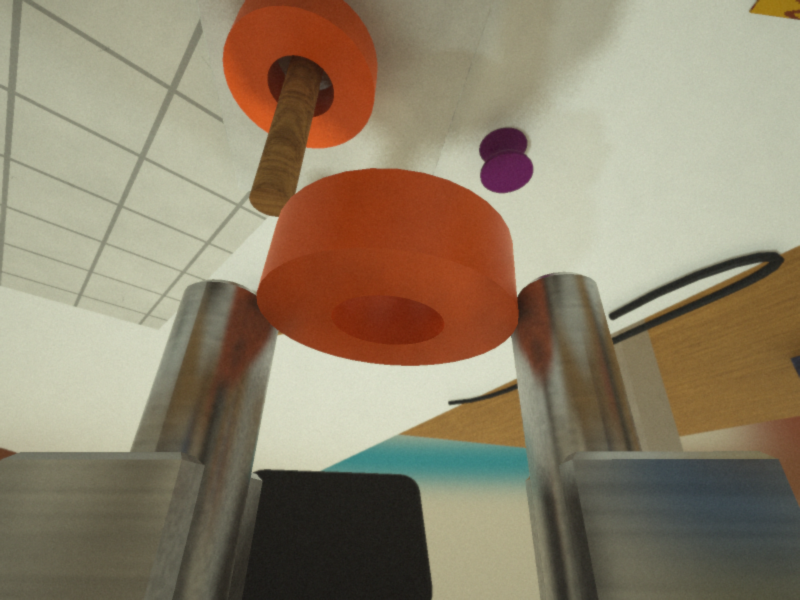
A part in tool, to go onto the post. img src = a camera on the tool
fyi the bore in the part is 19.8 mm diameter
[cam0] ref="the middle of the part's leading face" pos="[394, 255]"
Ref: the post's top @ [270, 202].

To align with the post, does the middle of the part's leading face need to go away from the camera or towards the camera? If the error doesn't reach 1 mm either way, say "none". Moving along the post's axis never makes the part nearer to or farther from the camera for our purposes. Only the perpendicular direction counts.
Away
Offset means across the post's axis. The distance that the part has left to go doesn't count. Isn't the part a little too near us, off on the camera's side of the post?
Yes
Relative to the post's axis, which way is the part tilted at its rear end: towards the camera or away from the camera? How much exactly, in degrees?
Away, 1 deg
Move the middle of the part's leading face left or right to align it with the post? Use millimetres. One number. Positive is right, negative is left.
-27.5
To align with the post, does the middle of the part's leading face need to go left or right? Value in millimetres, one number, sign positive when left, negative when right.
27.5
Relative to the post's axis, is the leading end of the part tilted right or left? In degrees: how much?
Right, 2 deg
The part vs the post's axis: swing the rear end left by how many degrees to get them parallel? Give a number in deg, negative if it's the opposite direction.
-2
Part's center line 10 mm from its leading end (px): [390, 300]
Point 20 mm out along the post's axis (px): [252, 271]
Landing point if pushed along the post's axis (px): [398, 173]
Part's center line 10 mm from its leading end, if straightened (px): [392, 300]
